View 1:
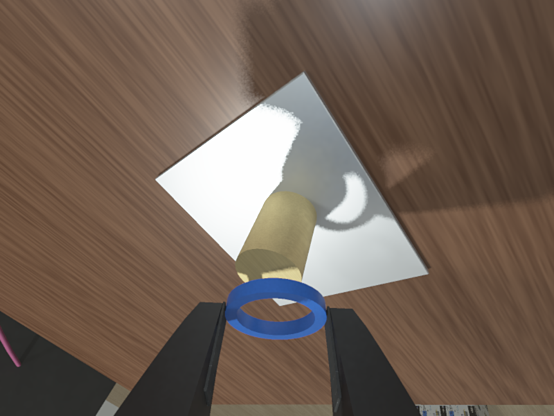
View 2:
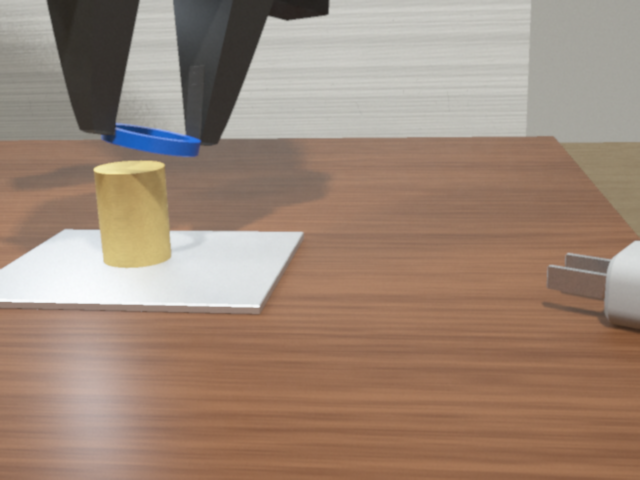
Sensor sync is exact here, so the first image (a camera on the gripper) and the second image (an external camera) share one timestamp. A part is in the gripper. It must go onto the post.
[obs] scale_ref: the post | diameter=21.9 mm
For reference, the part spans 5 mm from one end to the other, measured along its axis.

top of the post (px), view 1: [267, 273]
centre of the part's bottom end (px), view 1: [276, 304]
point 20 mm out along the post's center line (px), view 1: [246, 331]
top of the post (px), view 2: [129, 167]
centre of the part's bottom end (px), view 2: [150, 147]
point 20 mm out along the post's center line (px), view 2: [123, 103]
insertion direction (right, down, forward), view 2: [0.03, 0.96, 0.28]
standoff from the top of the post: 6 mm
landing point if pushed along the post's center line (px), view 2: [151, 167]
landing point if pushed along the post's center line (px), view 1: [281, 287]
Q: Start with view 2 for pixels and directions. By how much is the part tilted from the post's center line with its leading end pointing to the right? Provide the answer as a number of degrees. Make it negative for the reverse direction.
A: -14
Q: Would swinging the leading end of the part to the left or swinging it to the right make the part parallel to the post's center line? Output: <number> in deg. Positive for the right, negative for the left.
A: 14
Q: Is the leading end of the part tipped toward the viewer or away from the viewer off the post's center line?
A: toward
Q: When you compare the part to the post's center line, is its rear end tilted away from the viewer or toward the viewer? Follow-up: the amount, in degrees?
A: 3 degrees away
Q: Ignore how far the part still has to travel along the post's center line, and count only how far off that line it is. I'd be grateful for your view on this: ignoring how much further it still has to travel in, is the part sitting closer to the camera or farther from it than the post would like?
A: closer
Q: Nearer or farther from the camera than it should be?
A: nearer
